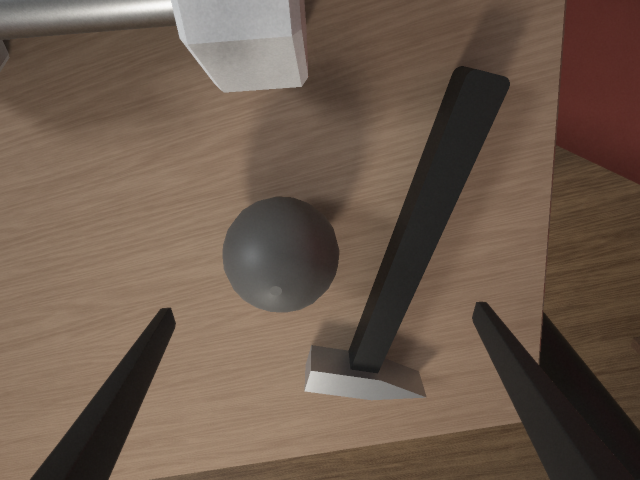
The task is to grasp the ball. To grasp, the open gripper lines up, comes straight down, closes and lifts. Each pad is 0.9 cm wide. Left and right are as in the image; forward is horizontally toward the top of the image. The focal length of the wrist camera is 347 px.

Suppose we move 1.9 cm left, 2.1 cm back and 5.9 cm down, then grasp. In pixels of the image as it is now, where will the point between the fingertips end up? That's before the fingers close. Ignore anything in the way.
(285, 263)

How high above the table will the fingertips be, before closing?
3.8 cm

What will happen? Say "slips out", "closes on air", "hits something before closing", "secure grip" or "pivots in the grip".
secure grip

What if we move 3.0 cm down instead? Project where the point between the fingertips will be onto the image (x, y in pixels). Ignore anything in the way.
(322, 262)

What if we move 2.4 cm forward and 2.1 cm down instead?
(322, 222)

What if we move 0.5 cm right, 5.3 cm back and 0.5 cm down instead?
(335, 396)

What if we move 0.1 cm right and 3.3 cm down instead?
(324, 258)

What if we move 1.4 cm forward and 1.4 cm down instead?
(323, 255)

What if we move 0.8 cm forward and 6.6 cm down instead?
(321, 208)

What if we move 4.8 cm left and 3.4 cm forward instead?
(158, 224)

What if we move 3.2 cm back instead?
(324, 375)
